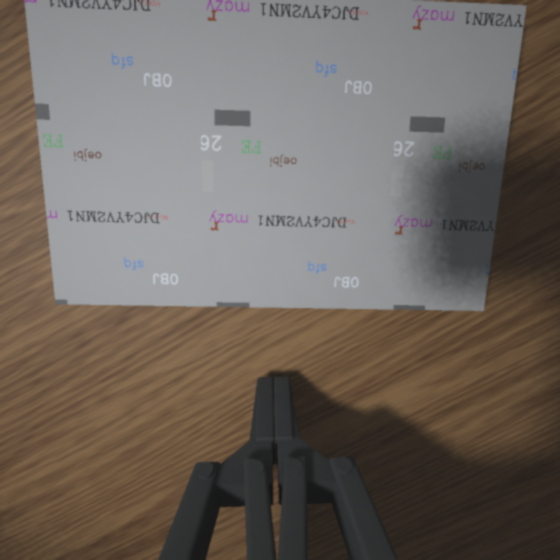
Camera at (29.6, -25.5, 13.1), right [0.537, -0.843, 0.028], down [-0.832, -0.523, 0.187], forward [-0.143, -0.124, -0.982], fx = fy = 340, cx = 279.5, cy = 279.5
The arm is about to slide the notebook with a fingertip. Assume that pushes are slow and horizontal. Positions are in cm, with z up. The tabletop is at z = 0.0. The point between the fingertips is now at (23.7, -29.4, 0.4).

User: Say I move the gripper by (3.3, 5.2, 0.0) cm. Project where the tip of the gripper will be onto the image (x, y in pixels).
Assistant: (204, 252)

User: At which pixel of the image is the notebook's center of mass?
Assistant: (276, 166)

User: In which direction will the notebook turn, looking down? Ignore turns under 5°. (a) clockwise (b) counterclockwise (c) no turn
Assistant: a

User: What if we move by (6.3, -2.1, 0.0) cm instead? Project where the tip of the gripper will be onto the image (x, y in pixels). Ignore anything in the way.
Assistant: (407, 287)

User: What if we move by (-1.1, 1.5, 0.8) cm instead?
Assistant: (225, 404)
